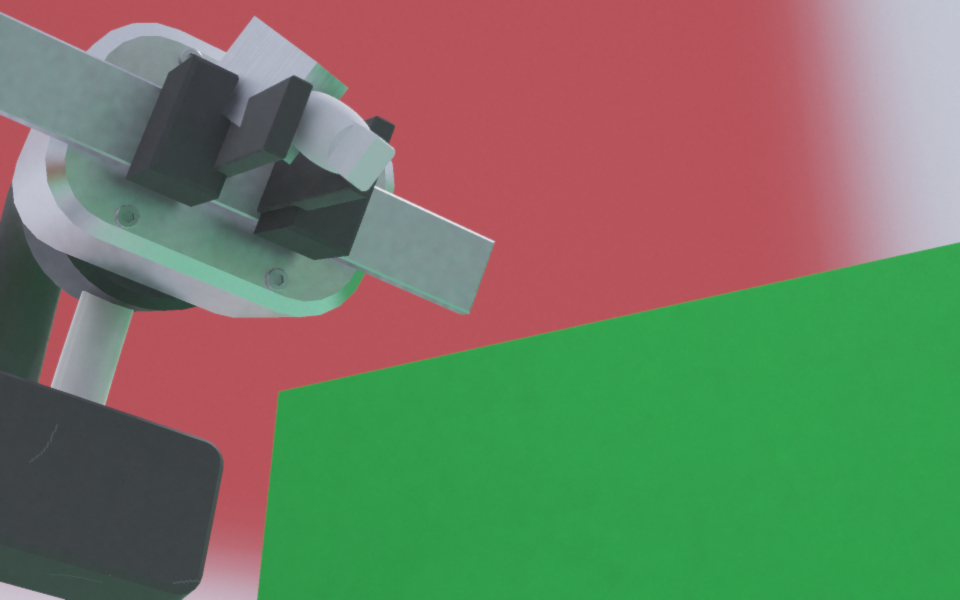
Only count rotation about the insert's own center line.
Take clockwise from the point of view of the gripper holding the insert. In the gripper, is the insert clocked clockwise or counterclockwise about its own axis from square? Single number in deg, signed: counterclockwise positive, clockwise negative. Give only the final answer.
+13

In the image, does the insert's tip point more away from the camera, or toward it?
toward
